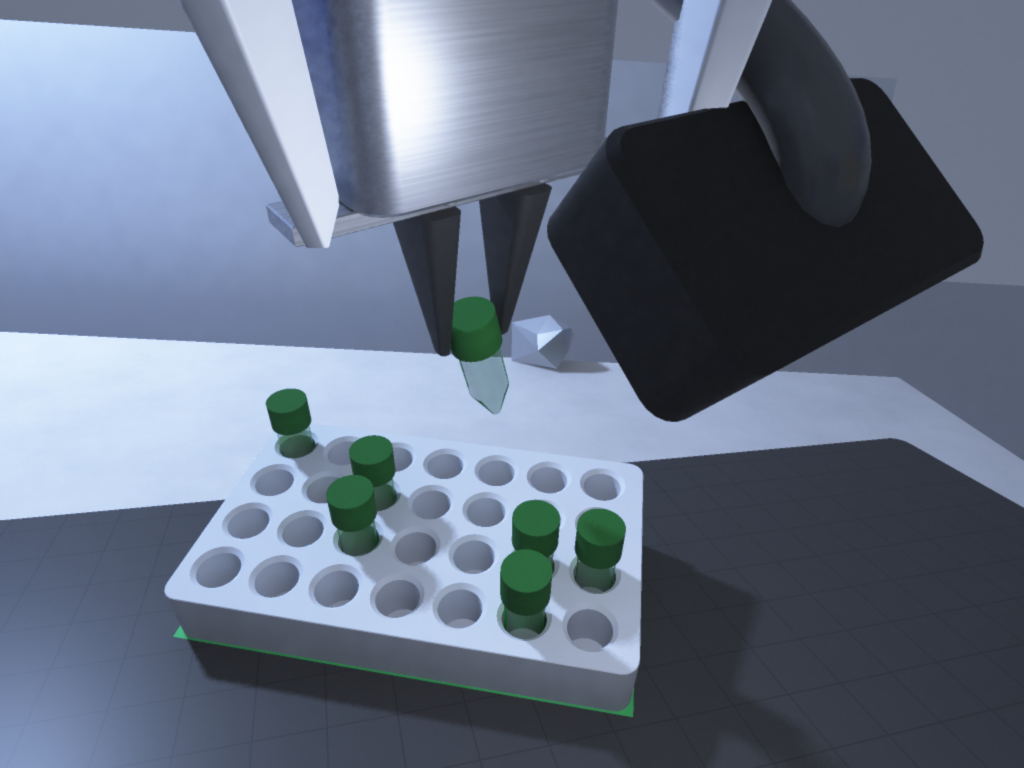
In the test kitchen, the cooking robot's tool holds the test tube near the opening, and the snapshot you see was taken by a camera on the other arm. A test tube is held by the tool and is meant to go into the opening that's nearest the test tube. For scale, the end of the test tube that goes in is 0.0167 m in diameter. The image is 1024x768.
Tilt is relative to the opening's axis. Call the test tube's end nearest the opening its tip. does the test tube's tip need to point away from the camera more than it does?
no

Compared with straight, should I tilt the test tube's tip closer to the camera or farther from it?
Closer to the camera.

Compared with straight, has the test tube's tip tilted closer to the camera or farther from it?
Farther from the camera.

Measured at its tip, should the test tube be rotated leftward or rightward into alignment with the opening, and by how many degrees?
Leftward, 11°

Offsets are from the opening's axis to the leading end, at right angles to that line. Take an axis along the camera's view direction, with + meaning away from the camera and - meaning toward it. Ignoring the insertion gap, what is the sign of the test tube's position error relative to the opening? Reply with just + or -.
-

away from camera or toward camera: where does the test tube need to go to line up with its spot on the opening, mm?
away from camera, 3 mm

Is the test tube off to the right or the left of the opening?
It's off to the right.
